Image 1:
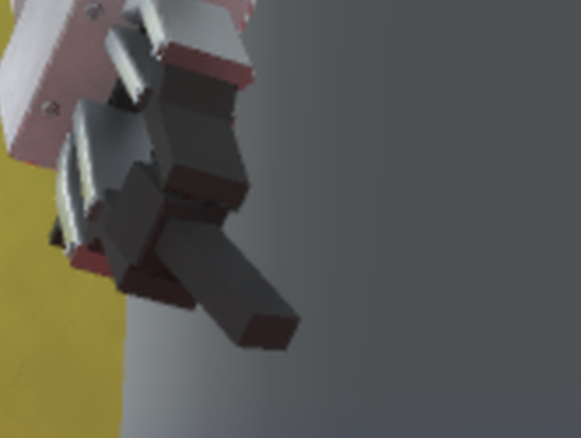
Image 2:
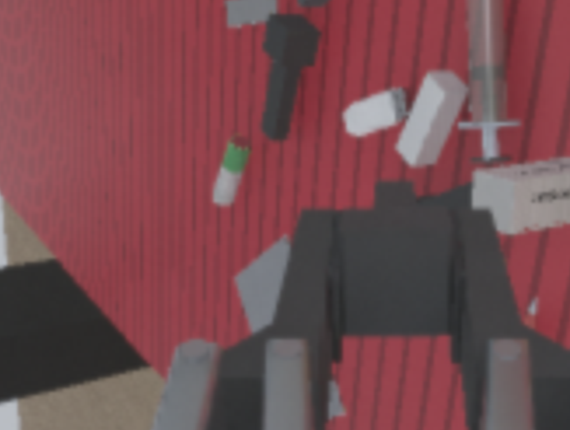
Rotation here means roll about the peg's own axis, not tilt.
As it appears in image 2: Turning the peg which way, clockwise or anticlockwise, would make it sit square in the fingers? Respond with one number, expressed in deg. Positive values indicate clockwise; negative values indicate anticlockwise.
0

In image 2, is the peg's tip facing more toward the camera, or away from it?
away
